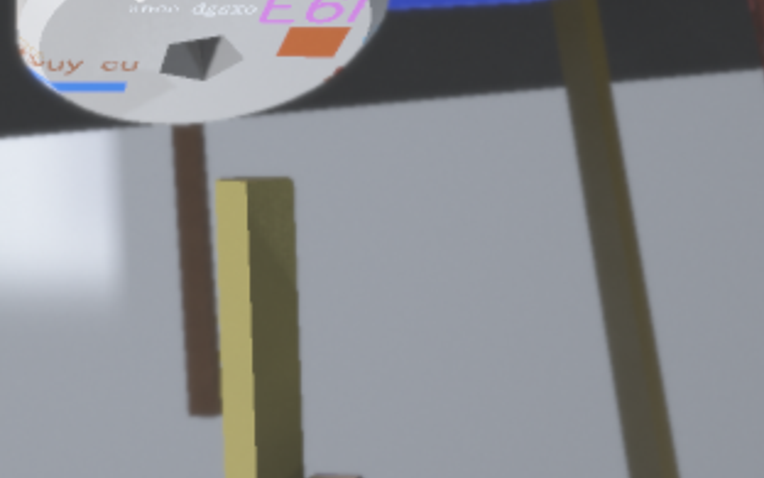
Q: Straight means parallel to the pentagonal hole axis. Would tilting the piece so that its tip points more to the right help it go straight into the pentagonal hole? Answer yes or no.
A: no

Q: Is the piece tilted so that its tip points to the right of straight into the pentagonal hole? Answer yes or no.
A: yes

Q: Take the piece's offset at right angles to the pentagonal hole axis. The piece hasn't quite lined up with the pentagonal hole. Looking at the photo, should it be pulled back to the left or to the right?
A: It should be pulled back to the left.

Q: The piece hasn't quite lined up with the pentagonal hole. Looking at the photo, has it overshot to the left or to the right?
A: It has overshot to the right.

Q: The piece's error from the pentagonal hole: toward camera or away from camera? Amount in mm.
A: Away from camera, 1.3 mm.

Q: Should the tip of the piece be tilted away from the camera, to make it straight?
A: Yes
